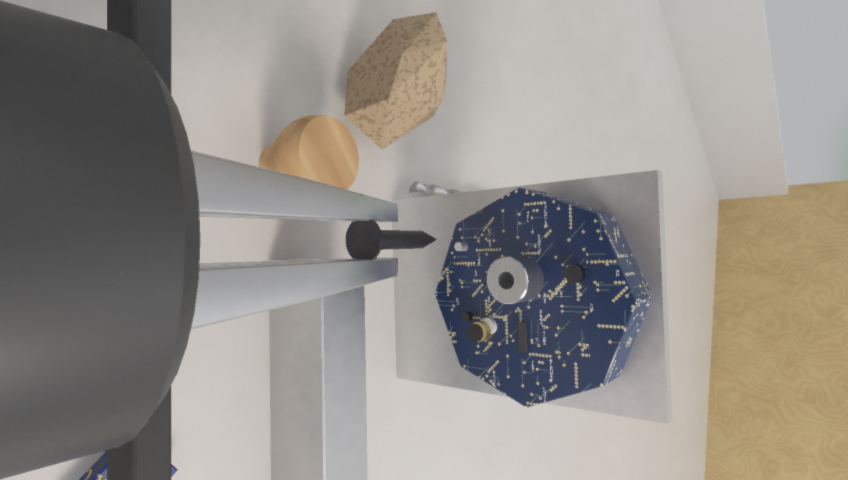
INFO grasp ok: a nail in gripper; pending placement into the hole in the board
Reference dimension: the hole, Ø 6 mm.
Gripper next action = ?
Tilt the nail's tail end 4° to the far side, pivoting on its tip. Move the nail 14.0 mm toward the bottom of the picture and 5.9 mm to the near side. Then slide it straight in.
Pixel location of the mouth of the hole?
[506, 280]
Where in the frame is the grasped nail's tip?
[435, 239]
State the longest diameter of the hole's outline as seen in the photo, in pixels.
18 px
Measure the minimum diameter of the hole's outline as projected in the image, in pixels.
16 px
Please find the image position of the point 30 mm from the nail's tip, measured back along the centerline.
[368, 239]
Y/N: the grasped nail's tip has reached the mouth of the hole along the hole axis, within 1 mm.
No
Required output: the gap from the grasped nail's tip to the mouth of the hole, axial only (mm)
30.0 mm
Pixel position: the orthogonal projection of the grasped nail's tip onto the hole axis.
[454, 286]
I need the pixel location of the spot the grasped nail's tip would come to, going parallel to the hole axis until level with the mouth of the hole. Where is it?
[488, 239]
